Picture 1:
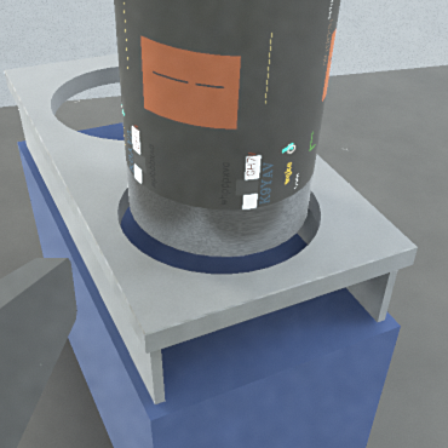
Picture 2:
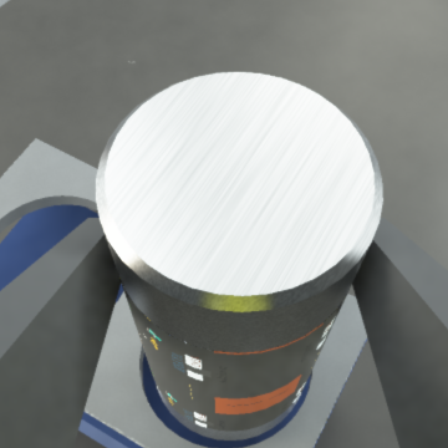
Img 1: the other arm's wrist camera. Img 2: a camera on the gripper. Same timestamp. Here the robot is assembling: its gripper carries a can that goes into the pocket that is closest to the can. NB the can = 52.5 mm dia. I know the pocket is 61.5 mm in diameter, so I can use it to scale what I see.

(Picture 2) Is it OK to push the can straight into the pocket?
Yes. It's lined up and straight, so push it straight in.
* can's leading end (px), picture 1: (219, 204)
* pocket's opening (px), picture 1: (220, 207)
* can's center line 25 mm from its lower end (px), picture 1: (222, 129)
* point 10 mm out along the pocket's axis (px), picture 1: (220, 179)
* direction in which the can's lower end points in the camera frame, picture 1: [-0.08, 0.73, 0.68]
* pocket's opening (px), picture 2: (226, 359)
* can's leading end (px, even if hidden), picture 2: (230, 364)
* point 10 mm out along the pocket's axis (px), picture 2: (225, 350)
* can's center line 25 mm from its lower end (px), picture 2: (231, 339)
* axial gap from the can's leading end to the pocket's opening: 3 mm
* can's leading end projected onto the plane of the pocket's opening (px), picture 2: (230, 366)
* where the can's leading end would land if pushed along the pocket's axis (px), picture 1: (219, 213)

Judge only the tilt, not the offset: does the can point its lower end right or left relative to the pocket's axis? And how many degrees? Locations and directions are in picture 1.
1° left
